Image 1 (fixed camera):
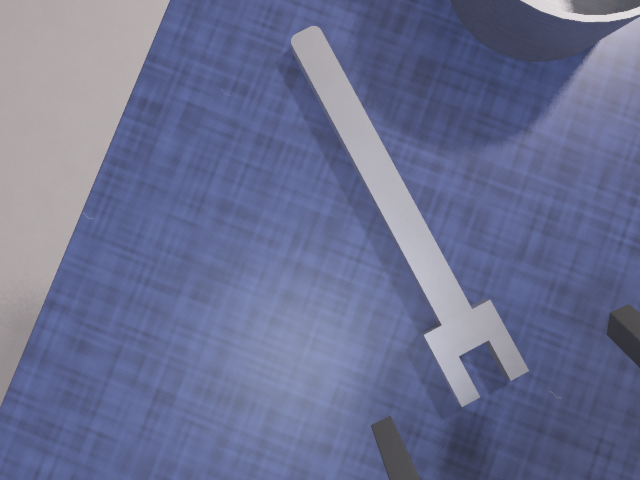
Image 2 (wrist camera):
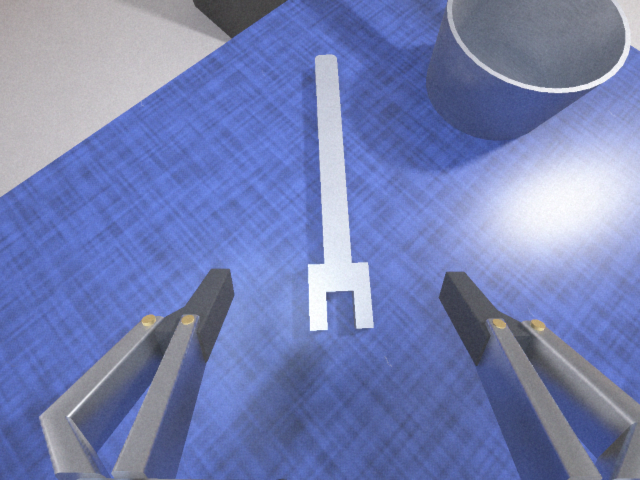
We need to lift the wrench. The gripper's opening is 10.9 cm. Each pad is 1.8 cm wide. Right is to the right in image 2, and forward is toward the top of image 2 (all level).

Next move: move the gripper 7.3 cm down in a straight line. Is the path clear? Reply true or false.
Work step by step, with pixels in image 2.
Path of the gripper's tip: (337, 284) to (331, 295)
Height above the table: 6.7 cm to -0.6 cm
After 6.1 cm, a finger hits the table at (417, 304).
Answer: false
